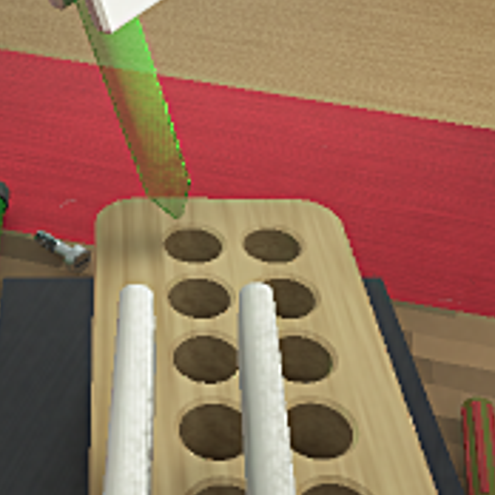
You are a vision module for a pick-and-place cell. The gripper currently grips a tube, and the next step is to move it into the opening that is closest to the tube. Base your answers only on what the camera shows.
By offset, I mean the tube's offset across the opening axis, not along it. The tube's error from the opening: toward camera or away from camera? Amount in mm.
Toward camera, 2.9 mm.

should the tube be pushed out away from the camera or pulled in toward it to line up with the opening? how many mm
pushed out away from the camera, 2.9 mm

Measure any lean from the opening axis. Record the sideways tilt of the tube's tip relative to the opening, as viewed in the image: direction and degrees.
Right, 16°

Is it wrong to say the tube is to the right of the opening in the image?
Yes

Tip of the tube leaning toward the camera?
No

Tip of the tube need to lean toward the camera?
Yes

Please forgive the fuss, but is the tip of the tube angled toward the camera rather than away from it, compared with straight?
No
